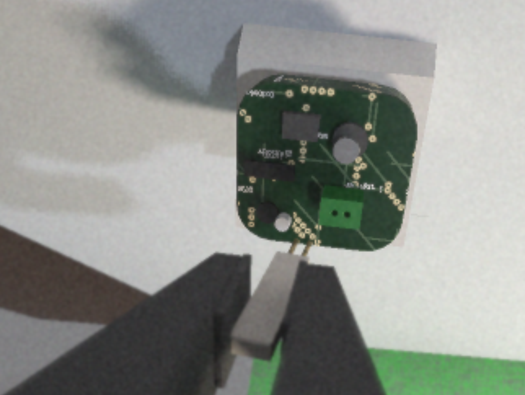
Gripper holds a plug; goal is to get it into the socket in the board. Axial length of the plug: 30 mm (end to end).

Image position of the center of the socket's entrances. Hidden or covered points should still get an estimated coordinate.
[340, 213]
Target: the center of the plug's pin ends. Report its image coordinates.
[303, 242]
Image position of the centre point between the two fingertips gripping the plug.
[274, 290]
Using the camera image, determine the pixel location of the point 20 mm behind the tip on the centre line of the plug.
[271, 306]
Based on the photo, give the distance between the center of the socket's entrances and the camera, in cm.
10.8 cm
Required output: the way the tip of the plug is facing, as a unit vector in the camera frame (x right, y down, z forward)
[0.22, -0.56, 0.80]
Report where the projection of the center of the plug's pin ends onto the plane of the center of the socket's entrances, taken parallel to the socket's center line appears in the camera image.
[309, 219]
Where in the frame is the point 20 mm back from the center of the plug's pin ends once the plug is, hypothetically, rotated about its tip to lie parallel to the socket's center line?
[287, 296]
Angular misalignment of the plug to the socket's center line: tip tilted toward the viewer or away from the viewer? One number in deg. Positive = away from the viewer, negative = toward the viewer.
-7
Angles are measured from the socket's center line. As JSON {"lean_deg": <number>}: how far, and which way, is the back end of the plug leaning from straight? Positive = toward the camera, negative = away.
{"lean_deg": -7}
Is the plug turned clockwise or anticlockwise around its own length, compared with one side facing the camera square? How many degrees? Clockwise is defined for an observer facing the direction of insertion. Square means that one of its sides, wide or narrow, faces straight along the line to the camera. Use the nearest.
19 deg anticlockwise
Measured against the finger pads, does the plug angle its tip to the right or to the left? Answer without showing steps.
Right
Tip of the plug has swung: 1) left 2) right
2
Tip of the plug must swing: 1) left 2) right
1
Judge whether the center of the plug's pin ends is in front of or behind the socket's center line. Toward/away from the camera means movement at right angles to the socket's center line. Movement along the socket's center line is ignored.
Behind
